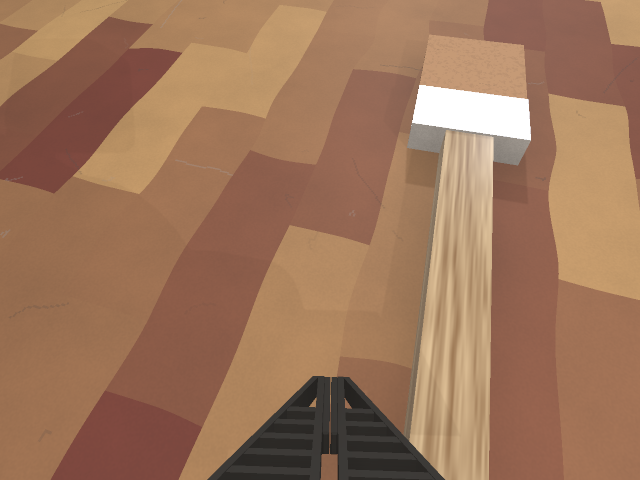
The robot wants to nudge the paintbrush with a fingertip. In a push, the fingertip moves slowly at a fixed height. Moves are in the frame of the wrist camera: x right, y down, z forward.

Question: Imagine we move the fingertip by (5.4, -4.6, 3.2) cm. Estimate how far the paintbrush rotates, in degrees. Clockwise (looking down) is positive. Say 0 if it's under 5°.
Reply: -17
